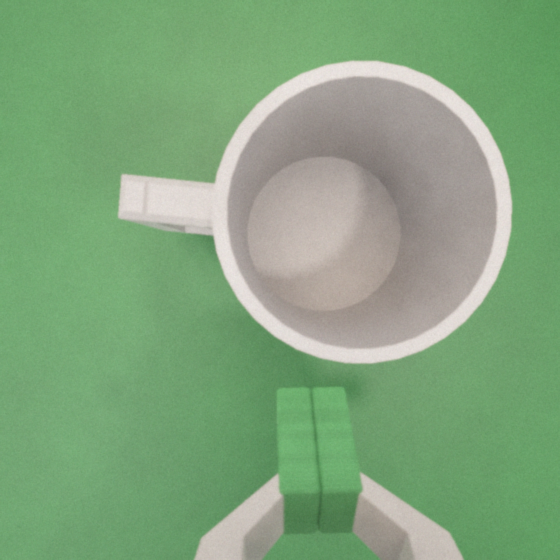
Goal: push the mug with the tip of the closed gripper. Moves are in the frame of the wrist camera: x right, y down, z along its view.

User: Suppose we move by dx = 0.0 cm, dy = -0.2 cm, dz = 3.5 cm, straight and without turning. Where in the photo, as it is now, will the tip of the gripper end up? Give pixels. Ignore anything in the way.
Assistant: [302, 377]

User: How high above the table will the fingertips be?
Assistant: 2.8 cm

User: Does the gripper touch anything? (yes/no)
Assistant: no

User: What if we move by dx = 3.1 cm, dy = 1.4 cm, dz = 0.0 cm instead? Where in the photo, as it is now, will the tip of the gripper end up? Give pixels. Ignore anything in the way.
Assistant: [411, 454]

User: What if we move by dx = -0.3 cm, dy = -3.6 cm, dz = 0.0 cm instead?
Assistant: [300, 290]
